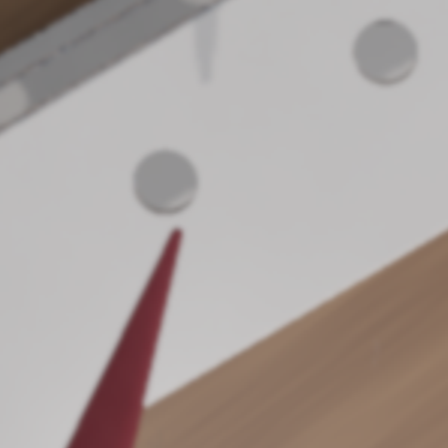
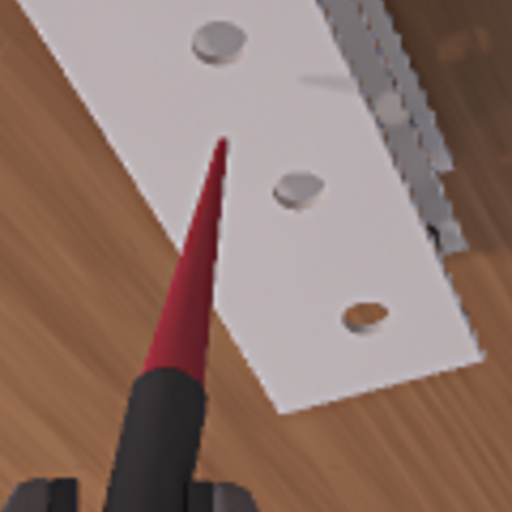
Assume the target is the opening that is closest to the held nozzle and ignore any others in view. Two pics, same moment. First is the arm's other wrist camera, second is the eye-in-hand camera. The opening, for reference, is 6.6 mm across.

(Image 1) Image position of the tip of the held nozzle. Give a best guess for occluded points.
(177, 233)
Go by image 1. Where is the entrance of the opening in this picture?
(165, 182)
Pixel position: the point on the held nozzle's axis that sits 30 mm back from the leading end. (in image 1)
(105, 434)
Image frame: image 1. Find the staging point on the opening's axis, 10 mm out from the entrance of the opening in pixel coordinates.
(154, 219)
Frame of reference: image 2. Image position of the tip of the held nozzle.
(222, 141)
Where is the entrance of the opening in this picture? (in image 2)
(219, 44)
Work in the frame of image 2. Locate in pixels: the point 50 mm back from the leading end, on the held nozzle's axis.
(156, 456)
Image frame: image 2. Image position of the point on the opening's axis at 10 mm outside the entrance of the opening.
(221, 97)
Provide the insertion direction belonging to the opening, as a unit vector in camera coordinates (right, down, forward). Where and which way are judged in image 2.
[0.02, -0.85, 0.53]
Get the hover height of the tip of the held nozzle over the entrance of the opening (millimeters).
14.7 mm
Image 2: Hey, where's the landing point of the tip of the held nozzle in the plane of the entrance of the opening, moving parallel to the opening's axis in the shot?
(220, 62)
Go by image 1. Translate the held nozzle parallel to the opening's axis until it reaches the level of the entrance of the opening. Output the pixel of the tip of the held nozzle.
(191, 178)
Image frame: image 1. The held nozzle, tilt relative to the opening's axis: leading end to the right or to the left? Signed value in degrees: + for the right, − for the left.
3
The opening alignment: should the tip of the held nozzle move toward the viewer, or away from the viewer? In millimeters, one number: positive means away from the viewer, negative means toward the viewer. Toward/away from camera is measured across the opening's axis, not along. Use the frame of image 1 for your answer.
1.1
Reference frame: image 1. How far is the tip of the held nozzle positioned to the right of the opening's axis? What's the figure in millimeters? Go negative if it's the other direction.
2.4
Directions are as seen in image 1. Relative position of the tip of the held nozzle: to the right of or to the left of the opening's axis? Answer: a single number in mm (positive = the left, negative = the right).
-2.4
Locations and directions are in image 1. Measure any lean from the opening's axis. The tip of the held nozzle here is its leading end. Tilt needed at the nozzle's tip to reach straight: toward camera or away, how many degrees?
Away, 10°
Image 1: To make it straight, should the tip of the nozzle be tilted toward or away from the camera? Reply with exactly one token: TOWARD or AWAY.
AWAY
